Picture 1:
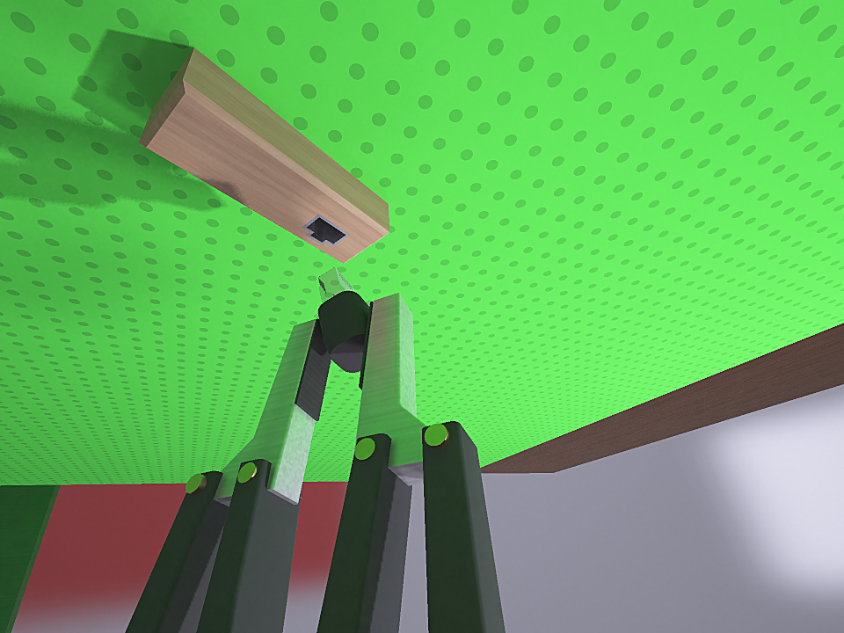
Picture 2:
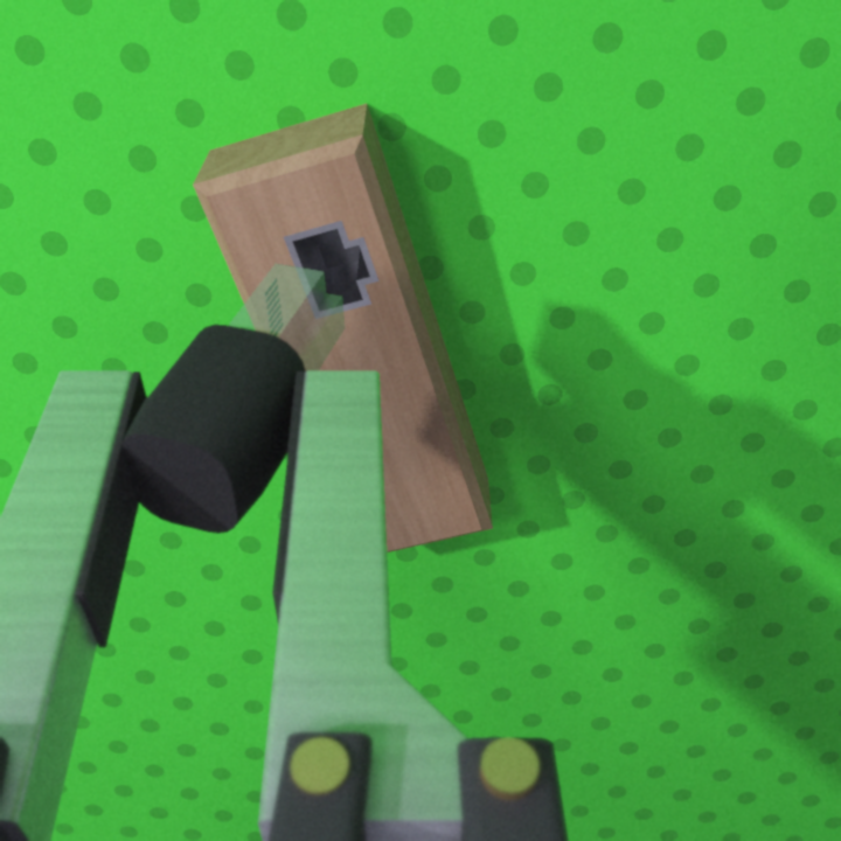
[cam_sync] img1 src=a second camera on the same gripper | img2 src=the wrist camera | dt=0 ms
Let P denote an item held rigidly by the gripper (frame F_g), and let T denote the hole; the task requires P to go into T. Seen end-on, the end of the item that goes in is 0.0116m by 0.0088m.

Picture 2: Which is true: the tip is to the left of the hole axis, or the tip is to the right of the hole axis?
Left

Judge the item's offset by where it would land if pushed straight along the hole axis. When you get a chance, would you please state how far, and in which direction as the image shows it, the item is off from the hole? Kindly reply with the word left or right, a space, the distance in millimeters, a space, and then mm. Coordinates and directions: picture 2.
left 2.3 mm

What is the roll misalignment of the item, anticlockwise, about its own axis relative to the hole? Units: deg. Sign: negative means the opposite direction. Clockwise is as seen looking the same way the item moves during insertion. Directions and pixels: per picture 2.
-17

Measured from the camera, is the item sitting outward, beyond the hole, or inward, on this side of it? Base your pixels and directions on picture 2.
Inward

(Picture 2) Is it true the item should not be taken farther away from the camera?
No

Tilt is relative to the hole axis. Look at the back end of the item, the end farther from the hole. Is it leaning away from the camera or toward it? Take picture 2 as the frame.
Away

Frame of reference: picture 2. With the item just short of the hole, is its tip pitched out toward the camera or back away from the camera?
Out toward the camera

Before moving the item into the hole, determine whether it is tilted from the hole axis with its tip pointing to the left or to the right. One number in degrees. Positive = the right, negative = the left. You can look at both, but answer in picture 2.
16

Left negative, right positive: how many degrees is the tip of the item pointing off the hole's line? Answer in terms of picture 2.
16°
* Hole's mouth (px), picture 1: [326, 231]
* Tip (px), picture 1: [336, 282]
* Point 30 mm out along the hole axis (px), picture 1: [323, 302]
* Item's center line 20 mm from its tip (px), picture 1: [347, 321]
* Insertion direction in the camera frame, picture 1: [-0.09, -0.86, 0.50]
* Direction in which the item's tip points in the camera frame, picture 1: [-0.32, -0.66, 0.68]
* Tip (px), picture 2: [304, 304]
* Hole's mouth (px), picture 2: [328, 270]
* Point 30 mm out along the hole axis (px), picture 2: [310, 375]
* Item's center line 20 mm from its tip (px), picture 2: [237, 401]
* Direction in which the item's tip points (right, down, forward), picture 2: [0.32, -0.64, 0.70]
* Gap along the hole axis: 20.0 mm
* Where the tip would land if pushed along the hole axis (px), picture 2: [317, 241]
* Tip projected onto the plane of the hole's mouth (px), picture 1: [337, 238]

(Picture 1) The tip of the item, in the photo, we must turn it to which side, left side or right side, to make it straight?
right

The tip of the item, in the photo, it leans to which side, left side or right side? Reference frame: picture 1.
left

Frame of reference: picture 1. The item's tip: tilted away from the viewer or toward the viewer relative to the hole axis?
Away

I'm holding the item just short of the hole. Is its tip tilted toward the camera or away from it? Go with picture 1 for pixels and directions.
Away from the camera.

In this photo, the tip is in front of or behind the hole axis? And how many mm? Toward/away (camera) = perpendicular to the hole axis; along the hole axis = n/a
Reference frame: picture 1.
3.1 mm behind
